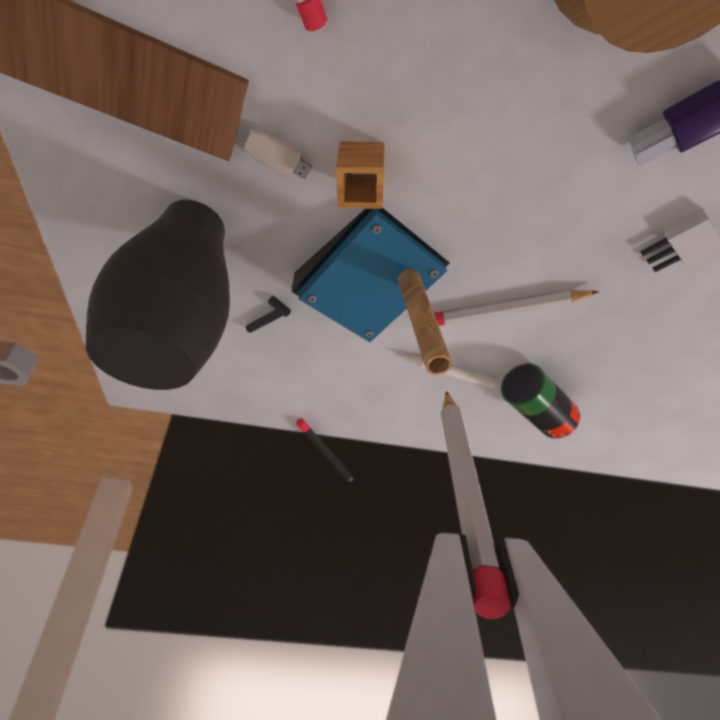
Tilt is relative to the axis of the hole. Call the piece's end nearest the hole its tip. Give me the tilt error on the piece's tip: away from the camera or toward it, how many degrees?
Away from the camera, 16.2°
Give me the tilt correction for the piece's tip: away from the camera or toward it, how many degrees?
Toward the camera, 16.2°
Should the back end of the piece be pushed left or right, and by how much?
Right, 3.7°
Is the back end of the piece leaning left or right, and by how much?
Left, 3.7°
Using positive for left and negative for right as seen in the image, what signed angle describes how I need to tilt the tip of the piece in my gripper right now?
3.7°
